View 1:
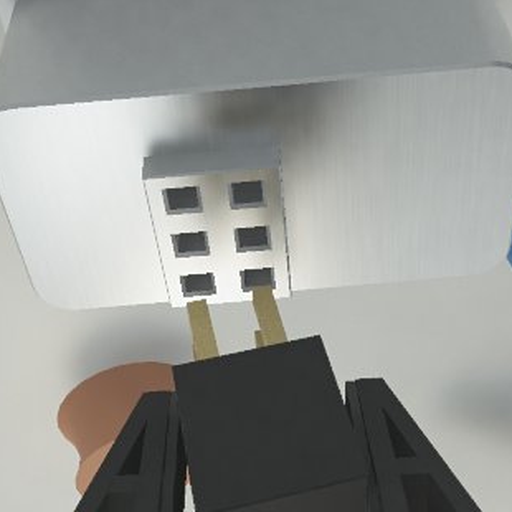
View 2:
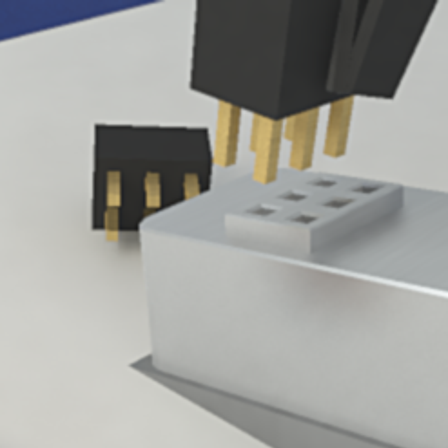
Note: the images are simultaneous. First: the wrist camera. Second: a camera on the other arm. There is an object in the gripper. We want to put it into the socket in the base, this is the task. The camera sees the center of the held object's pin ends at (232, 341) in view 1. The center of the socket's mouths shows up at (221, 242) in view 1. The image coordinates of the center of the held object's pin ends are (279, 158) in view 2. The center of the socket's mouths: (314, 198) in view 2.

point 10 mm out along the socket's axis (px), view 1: (222, 282)
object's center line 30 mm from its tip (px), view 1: (269, 484)
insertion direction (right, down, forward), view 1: [-0.05, -0.64, 0.77]
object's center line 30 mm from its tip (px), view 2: (297, 23)
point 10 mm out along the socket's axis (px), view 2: (314, 157)
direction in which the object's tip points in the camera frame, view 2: [-0.02, 0.80, 0.61]
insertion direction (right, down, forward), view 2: [0.12, 0.86, 0.50]
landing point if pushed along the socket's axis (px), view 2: (281, 215)
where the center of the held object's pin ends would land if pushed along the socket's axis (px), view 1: (231, 286)
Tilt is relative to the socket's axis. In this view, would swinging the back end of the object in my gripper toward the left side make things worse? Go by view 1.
No
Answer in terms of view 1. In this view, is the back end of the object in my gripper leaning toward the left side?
No
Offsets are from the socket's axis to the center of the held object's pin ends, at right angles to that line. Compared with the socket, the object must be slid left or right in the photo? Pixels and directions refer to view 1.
Left
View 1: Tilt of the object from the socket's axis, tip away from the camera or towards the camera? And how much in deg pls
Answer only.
away, 2°
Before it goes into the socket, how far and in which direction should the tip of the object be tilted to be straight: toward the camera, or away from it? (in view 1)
2° toward the camera
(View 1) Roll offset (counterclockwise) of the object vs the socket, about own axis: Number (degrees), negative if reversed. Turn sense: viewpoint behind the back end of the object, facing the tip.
-3
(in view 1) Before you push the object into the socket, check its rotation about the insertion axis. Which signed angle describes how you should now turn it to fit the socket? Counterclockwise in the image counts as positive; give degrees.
+3°
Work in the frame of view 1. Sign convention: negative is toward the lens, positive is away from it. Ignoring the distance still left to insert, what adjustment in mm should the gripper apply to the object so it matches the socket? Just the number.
-13.3
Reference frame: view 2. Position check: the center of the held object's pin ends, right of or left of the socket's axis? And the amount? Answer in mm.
left, 7.8 mm
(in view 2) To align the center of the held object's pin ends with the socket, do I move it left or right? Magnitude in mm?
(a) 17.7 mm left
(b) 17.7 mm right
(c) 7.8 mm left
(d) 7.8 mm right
d
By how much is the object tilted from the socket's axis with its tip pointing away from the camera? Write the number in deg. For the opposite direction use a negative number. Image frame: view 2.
6
